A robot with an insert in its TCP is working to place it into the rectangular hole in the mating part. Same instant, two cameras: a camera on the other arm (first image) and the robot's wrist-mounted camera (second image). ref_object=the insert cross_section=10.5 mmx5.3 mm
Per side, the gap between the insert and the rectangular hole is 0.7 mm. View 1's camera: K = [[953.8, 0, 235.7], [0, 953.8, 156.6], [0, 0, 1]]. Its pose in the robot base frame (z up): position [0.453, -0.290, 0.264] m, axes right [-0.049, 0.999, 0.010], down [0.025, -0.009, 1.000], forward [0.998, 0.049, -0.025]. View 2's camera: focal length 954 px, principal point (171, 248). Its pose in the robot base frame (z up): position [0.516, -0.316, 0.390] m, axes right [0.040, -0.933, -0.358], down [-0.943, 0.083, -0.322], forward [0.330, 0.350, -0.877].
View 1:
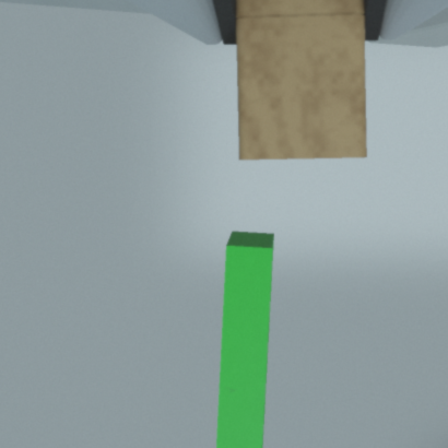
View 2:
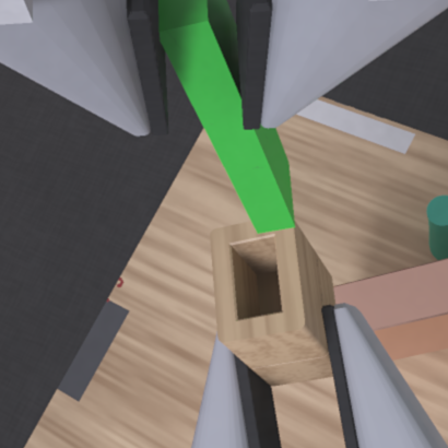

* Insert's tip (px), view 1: (251, 239)
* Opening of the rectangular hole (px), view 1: (302, 156)
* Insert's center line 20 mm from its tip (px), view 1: (242, 402)
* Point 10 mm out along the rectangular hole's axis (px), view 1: (304, 246)
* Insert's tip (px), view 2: (273, 197)
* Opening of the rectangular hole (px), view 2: (255, 277)
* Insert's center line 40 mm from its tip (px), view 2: (192, 14)
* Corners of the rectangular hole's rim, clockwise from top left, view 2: (230, 244), (273, 235), (281, 311), (237, 319)
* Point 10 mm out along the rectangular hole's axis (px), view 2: (234, 252)
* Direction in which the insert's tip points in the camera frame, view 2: [0.30, 0.43, 0.85]
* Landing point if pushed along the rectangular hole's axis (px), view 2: (292, 225)
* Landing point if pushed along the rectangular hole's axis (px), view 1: (249, 156)
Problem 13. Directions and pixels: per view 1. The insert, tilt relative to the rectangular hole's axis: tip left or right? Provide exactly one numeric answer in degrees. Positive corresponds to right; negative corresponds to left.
4.2
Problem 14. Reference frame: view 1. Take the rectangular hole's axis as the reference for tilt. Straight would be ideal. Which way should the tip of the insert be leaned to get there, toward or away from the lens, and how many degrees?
Away from the lens, 3.3°
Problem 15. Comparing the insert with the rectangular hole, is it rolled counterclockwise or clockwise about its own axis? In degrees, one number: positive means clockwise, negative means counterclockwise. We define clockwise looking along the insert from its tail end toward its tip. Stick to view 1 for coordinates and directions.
0.5
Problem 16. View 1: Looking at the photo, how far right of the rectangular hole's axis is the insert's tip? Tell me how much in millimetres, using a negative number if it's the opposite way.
-6
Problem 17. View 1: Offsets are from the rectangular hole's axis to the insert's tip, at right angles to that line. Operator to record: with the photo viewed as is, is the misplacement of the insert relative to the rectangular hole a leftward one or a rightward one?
Leftward
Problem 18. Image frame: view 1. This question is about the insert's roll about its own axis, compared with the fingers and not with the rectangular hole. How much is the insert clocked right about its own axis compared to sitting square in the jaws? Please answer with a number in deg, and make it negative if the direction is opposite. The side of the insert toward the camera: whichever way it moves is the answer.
0.2
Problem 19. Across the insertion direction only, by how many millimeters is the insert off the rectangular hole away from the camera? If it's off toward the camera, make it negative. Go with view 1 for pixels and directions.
+7 mm
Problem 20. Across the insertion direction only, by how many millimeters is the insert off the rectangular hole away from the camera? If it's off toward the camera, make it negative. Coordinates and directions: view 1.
+7 mm
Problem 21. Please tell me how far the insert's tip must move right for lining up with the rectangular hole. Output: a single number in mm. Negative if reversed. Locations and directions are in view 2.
-6
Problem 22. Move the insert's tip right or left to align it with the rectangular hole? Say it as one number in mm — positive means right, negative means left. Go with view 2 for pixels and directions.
-6
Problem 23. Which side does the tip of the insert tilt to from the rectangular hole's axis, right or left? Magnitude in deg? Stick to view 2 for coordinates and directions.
Left, 4.1°
